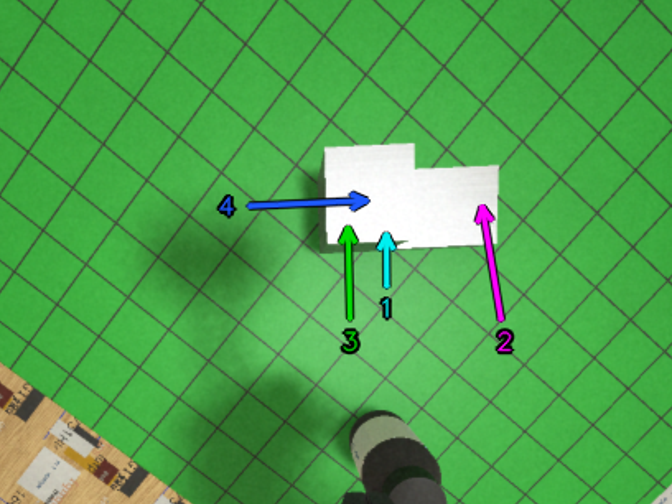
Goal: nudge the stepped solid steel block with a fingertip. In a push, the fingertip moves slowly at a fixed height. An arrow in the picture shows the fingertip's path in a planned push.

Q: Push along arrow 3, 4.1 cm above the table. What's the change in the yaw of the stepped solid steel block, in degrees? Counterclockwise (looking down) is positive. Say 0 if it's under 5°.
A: -13
